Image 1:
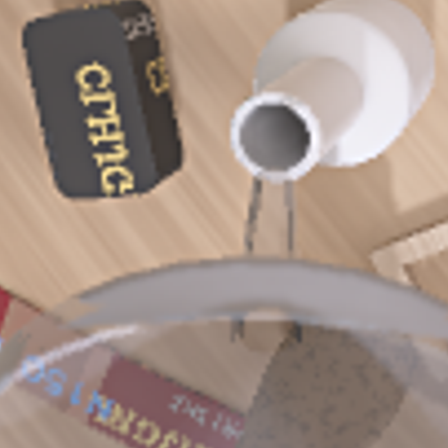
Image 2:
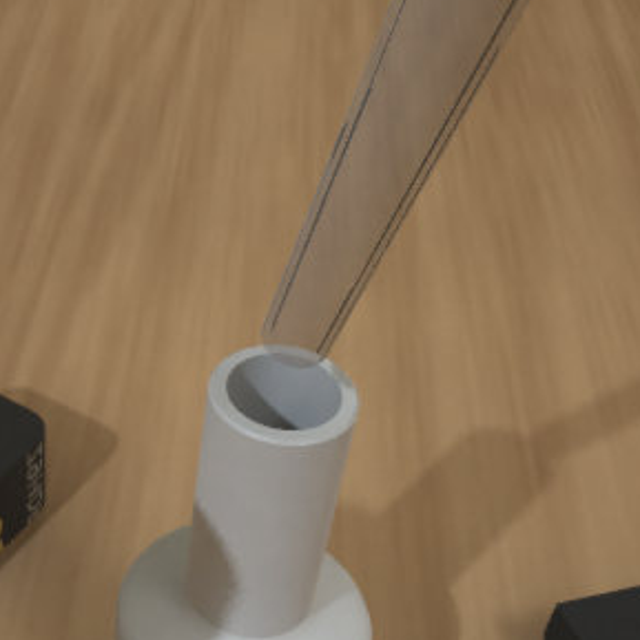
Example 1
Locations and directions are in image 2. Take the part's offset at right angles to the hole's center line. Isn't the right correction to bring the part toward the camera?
No

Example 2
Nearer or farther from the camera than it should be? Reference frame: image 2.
nearer

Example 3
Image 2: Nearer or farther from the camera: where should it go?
farther

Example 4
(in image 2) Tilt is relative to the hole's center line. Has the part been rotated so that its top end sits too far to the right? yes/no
yes

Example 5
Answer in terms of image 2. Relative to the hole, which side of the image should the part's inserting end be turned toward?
Right

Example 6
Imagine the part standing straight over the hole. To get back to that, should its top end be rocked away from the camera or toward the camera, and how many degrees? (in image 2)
Away from the camera, 15 degrees.
